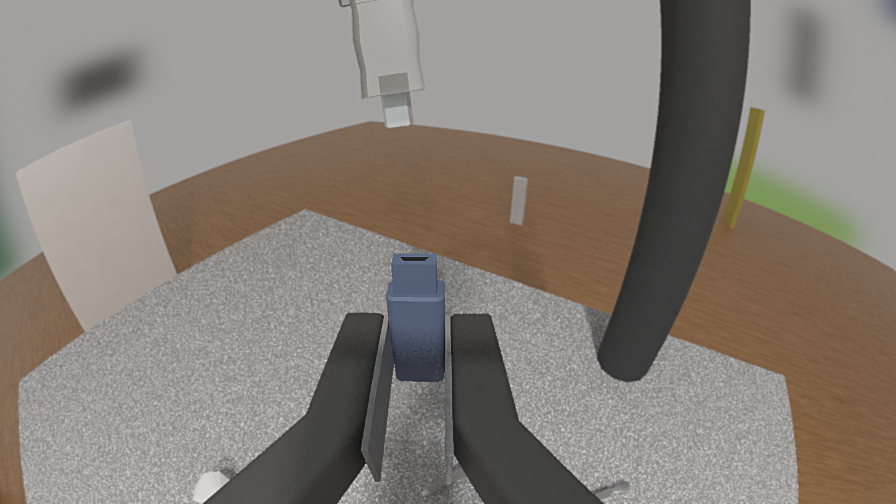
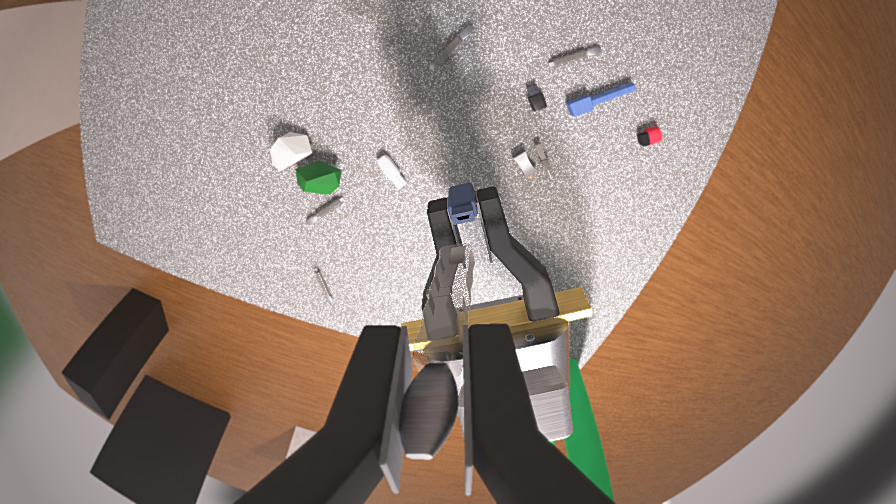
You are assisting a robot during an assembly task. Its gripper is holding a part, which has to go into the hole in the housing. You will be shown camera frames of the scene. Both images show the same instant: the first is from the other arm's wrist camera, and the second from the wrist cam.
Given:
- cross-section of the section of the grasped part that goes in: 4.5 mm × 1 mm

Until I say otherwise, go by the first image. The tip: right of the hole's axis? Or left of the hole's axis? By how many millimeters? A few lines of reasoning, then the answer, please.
Tip at (399, 126), hole at (414, 258)
Gap along the axis ≈ 23.5 mm
Pushed straight in, it lands at (405, 257)
Its miss has a component of 9.1 px left
Scale that way ≈ 5.54 px/mm
Offset = 9.1 / 5.54 = 1.6 mm
Answer: Left, 1.6 mm

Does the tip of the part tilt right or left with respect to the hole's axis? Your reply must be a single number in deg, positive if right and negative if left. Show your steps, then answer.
Tip at (399, 126)
10 mm back along its center line: (390, 63)
If it were straight, that would be at (397, 63)
The difference has a component of 6.9 px left
At about 6.66 px/mm, that's 6.9 / 6.66 = 1.0 mm
Its tail end leans asin(1.0 / 10) = 6° that way, so its tip points right
Answer: 6

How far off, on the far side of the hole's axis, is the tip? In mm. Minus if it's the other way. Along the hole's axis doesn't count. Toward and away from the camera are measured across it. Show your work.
The first image: tip at (399, 126), hole at (414, 258)
The second image: tip at (459, 248), hole at (463, 217)
Let g be the gap along the axis, d the offset away from the first image's camera, and s the offset to the right in the first image
s ≈ -1.6 mm
In the first image it looks 20.7 mm out along the axis: 0.87 g + 0.49 d + 0.01 s = 20.7
In the second image it looks 9.2 mm out along the axis: 0.4 g - 0.88 d - 0.27 s = 9.2
Solving: g = 23.4 mm, d = 0.7 mm
Answer: 0.7
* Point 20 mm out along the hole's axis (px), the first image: (410, 147)
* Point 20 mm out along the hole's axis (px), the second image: (464, 242)
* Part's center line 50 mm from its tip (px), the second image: (434, 377)
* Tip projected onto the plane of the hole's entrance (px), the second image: (458, 217)
